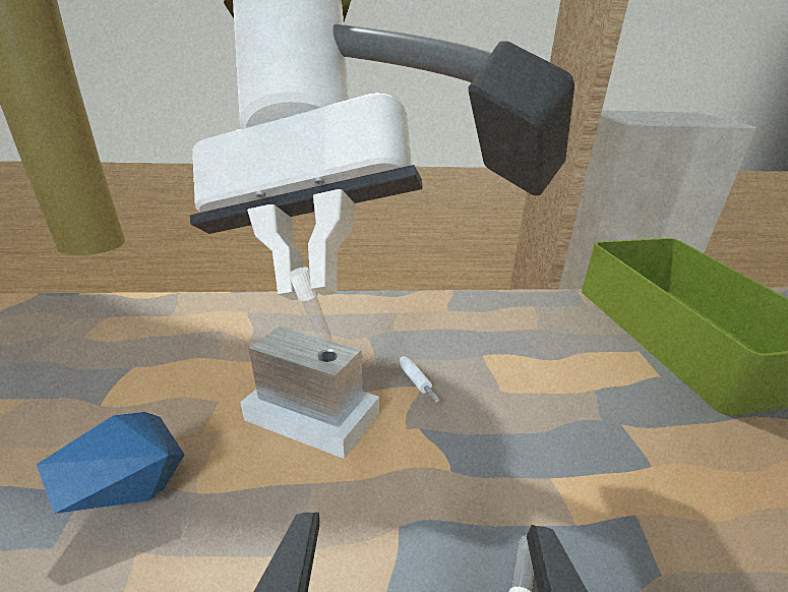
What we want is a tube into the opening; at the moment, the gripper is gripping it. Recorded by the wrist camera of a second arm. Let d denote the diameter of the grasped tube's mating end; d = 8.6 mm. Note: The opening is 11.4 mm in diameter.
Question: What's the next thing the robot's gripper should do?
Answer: Tilt the tube's top 15° right and 4° to the near side, pivoting on its bottom. Then slide it straight in.
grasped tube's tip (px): x=327, y=345
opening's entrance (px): x=327, y=355
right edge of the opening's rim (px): x=337, y=354
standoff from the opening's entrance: 7 mm
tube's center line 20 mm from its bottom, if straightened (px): x=324, y=314
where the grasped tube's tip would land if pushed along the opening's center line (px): x=327, y=355
